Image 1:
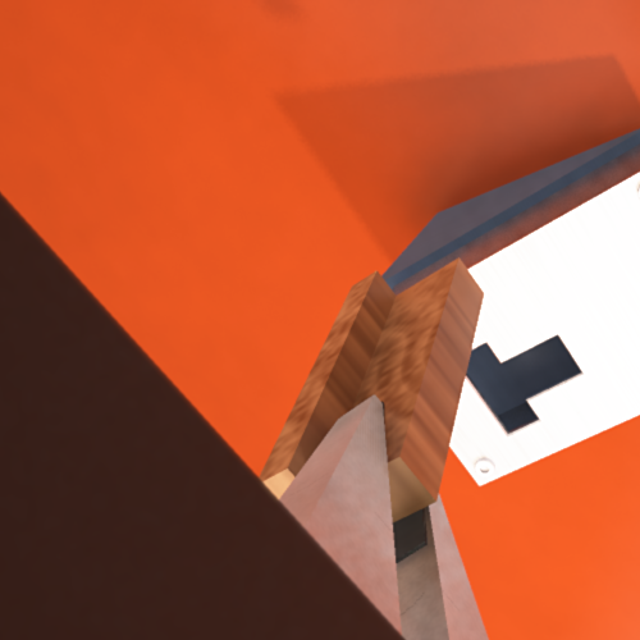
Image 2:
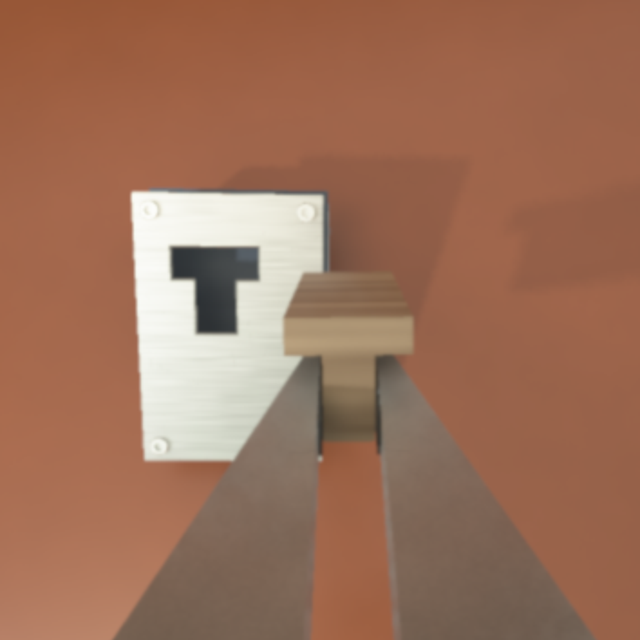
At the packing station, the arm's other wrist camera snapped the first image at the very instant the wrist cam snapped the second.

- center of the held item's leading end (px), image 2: (347, 315)
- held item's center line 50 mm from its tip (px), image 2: (348, 349)
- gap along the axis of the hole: 33.1 mm
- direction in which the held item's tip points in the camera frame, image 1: [0.16, -0.56, 0.81]
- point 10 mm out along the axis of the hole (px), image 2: (210, 295)
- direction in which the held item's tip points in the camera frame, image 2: [-0.03, -0.23, 0.97]
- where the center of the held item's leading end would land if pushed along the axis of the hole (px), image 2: (347, 299)
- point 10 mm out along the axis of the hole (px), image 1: (522, 395)

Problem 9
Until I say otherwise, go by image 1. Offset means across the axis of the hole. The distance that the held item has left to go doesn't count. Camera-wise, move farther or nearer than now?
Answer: Farther
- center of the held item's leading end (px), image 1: (427, 302)
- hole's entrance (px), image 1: (524, 377)
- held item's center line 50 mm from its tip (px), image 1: (389, 414)
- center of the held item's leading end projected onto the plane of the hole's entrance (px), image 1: (445, 247)
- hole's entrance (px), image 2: (215, 291)
